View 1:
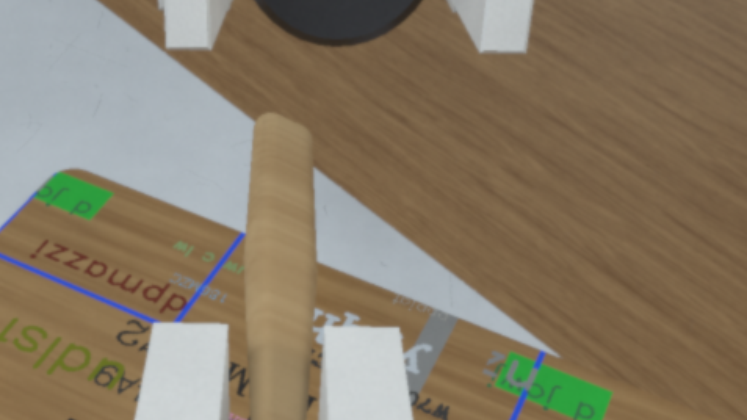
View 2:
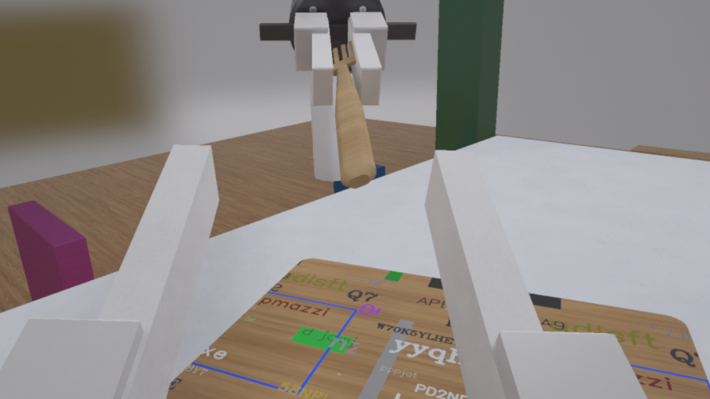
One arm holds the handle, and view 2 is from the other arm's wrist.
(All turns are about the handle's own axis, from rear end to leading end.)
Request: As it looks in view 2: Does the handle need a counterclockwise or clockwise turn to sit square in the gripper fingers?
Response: Clockwise
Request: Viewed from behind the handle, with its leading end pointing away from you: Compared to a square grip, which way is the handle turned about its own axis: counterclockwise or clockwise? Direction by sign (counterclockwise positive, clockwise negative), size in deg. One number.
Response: -25
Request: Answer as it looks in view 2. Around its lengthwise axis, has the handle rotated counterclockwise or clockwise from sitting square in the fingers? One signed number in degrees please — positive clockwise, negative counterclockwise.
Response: -25
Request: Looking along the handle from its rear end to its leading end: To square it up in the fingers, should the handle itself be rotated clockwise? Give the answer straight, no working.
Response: No
